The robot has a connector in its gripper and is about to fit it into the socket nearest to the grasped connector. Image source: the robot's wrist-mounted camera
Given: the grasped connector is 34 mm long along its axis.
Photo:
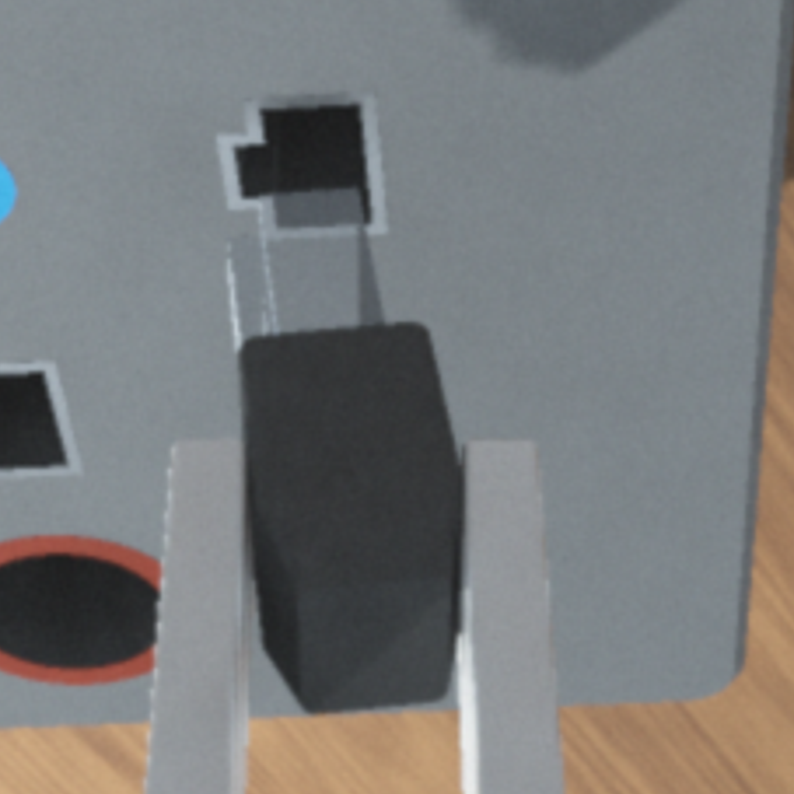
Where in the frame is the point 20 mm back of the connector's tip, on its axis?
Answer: (344, 466)
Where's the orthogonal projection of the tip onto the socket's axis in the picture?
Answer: (315, 248)
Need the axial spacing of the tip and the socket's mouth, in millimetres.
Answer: 7.7 mm
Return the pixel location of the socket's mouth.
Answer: (317, 167)
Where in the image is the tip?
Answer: (309, 257)
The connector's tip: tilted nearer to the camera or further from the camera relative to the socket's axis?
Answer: Further
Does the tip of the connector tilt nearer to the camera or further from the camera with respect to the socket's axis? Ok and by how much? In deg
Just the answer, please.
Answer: Further, 8.8 degrees
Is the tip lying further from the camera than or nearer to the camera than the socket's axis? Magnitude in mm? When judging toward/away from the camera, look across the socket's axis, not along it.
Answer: Further, 1.0 mm
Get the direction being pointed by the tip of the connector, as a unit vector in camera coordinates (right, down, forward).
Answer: [-0.12, -0.53, 0.84]
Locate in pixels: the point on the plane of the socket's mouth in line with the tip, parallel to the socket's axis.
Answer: (311, 177)
